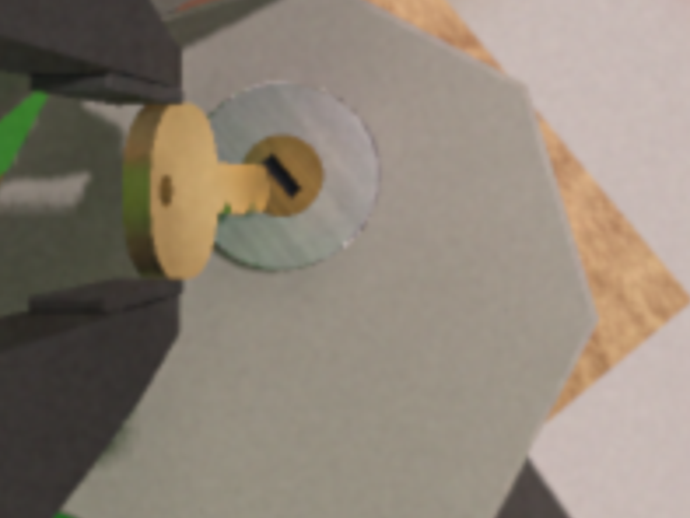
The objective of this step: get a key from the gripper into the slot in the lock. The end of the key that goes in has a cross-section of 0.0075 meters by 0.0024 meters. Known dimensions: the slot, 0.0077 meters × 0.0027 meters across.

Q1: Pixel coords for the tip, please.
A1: (261, 189)
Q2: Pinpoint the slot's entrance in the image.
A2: (281, 175)
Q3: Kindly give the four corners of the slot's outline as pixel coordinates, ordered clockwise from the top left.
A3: (260, 162), (273, 151), (303, 188), (290, 199)
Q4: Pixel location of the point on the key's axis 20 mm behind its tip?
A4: (218, 190)
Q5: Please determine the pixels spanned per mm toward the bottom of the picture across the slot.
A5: 6.2
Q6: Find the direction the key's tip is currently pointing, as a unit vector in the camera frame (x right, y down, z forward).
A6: [0.09, 0.05, 0.99]
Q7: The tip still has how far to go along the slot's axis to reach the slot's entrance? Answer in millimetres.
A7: Can't tell exactly from nearly end-on: roughly 0 to 5 mm. A side view would help.
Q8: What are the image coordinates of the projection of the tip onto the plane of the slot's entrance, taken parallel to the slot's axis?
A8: (265, 189)
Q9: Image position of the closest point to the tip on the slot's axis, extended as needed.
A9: (278, 176)
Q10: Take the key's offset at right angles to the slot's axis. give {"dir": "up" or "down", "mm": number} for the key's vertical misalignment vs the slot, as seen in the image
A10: {"dir": "down", "mm": 2.2}
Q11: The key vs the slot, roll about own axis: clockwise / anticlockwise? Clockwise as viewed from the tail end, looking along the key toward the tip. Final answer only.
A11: Clockwise
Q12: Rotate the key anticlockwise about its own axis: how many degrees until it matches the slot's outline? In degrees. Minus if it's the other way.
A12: 38.6
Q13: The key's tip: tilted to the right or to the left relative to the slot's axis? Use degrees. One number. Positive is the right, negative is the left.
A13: 5.3
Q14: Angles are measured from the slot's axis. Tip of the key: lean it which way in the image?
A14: Left
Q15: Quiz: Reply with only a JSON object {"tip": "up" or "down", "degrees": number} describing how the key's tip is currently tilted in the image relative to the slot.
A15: {"tip": "down", "degrees": 2.0}
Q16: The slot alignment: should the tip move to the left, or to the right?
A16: Right
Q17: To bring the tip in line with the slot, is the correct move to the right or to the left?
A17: Right
